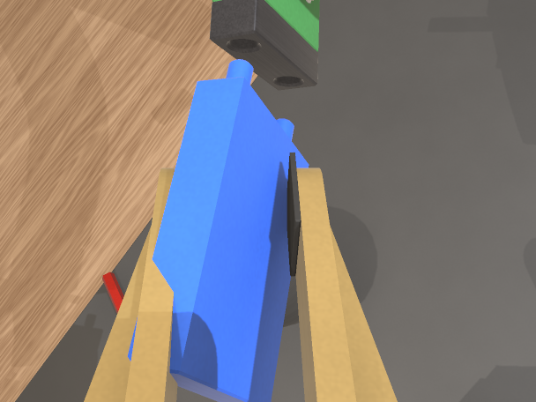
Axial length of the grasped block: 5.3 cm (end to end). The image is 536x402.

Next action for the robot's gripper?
Swing the grasped block's tail end 7.5° to the right and 12.3° further from the camera, pivoting on its leading end. Shift the grasped block 4 mm further from the camera. Then slide it straight in.
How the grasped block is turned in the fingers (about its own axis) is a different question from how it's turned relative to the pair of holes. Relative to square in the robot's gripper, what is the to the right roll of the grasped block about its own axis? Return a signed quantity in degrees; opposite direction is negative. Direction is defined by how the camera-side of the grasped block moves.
-24.9
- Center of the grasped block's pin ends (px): (264, 95)
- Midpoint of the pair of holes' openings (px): (267, 65)
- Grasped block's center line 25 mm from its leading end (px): (238, 220)
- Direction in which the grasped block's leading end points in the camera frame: [0.19, -0.89, 0.42]
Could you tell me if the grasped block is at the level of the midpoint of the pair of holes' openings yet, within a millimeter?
No
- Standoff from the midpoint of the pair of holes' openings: 8 mm
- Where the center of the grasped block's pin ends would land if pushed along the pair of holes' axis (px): (265, 56)
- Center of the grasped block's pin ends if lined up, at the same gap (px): (265, 102)
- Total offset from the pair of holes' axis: 5 mm
